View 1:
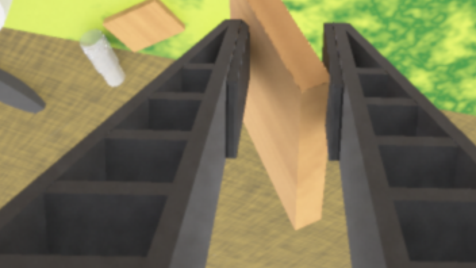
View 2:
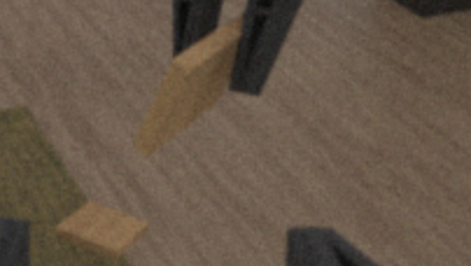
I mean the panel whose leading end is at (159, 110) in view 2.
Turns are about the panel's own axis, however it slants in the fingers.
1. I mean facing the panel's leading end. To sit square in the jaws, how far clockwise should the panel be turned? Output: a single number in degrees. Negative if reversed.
-26
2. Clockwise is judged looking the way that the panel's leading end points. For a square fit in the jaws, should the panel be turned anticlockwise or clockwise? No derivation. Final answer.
Clockwise
